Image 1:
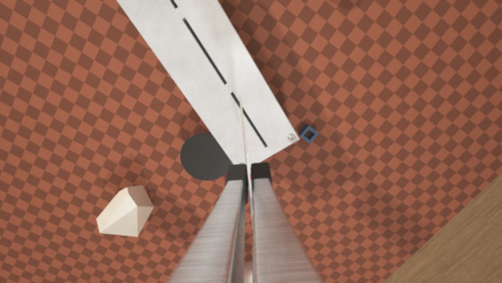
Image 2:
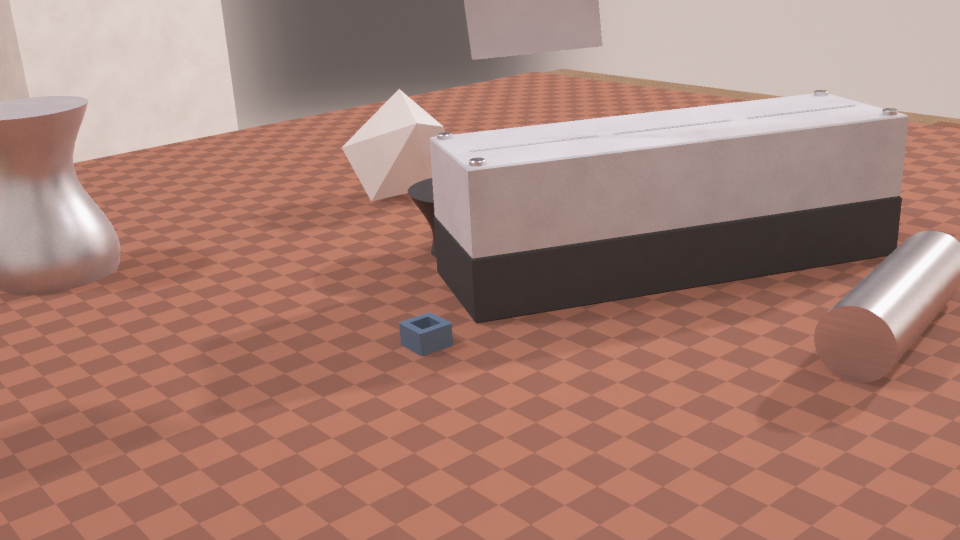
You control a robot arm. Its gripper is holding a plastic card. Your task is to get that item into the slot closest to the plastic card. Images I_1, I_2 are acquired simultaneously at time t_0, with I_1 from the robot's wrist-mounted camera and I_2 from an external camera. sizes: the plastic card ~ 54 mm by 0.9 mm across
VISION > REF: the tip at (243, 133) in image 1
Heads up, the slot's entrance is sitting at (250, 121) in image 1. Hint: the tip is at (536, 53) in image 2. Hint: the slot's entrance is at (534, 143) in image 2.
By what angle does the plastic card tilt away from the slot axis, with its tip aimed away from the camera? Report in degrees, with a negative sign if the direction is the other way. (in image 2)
2

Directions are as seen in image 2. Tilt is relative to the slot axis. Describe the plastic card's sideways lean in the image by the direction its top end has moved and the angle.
Left, 5°

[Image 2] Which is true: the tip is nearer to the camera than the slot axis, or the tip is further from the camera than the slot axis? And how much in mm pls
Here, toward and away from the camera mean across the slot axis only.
5.2 mm further

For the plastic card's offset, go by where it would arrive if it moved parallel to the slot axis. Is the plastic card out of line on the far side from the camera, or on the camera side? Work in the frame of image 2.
On the far side from the camera, 5.2 mm.

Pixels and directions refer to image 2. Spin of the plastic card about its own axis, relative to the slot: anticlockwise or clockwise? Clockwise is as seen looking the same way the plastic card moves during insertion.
clockwise
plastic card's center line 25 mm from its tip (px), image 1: (245, 148)
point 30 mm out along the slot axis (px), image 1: (250, 131)
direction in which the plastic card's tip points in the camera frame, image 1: [-0.07, -0.40, 0.91]
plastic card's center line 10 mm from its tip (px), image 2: (533, 28)
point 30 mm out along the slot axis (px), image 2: (532, 70)
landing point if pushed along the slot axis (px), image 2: (539, 140)
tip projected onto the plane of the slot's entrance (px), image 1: (243, 120)

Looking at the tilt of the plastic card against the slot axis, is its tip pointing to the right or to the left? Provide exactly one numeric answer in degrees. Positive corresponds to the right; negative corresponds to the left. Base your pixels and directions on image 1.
-3

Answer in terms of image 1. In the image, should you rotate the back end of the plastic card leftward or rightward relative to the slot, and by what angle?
Leftward, 3°
